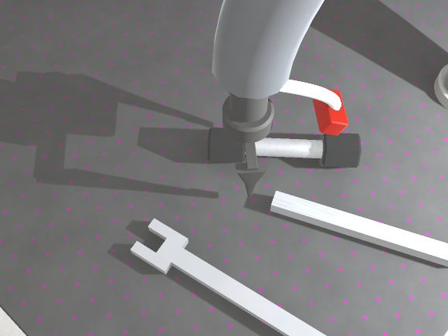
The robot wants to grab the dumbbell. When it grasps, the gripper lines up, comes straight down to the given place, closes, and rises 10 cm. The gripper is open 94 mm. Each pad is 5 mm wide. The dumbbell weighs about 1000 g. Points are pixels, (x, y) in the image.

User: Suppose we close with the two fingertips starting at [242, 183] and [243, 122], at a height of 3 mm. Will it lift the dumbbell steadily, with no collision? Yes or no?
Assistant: No
